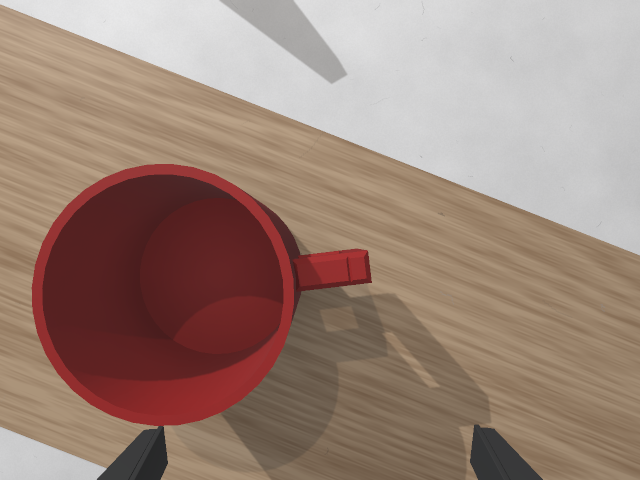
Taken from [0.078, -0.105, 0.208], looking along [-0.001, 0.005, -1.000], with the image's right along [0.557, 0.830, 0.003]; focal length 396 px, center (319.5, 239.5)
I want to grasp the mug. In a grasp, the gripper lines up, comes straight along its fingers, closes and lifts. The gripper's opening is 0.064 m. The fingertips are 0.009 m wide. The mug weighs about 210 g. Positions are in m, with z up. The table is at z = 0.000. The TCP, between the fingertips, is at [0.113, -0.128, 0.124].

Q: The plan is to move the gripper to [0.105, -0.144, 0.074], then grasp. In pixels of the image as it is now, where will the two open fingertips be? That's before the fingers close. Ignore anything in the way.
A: [172, 373] and [362, 372]

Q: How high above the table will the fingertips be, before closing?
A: 0.074 m

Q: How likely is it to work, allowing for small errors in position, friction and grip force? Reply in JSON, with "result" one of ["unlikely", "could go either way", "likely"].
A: {"result": "could go either way"}
